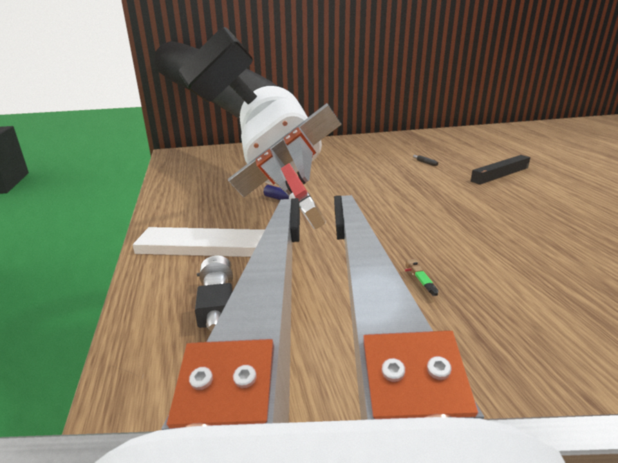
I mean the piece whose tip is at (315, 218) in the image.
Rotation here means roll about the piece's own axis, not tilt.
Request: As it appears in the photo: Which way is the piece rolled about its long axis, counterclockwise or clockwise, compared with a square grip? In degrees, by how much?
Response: Clockwise, 6 degrees
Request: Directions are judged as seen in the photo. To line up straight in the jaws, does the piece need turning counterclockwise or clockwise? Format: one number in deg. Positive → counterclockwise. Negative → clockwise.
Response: 6
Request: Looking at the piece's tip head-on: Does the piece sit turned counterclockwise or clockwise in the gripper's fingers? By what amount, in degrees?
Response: Clockwise, 6 degrees
